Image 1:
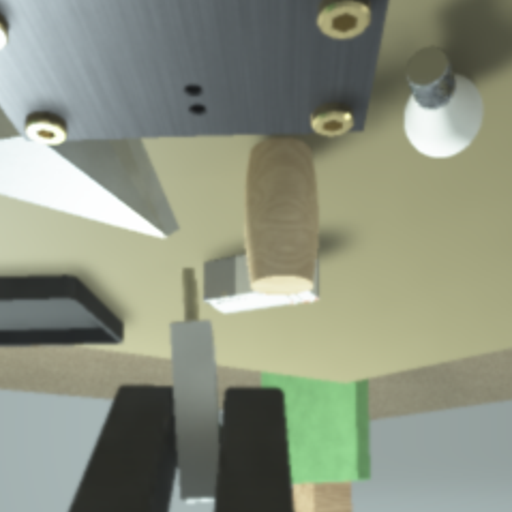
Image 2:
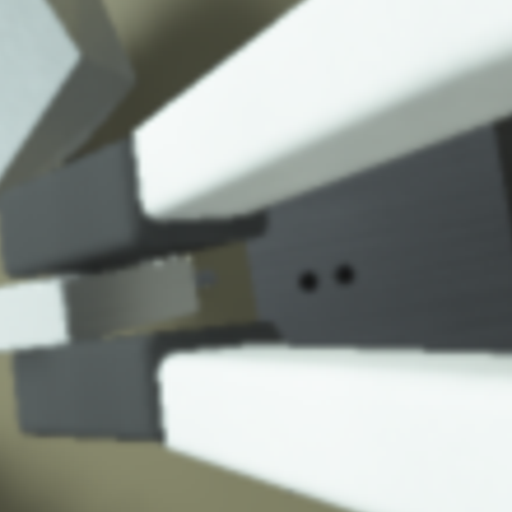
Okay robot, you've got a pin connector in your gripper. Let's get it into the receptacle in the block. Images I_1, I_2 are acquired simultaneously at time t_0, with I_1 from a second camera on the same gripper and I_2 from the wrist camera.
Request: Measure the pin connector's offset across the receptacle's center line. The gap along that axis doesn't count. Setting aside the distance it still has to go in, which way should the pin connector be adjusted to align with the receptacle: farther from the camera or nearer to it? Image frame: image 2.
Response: Nearer
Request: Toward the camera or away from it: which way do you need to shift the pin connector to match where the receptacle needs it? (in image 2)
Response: Toward
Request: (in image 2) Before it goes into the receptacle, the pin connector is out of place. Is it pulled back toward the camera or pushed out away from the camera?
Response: Pushed out
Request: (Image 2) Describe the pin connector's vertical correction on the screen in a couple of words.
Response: Move it down
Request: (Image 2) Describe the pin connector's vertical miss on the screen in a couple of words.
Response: Too far up
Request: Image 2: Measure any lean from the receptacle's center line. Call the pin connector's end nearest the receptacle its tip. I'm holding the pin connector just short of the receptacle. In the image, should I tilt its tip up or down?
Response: Down
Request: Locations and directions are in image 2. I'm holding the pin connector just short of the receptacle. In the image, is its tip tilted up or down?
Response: Up
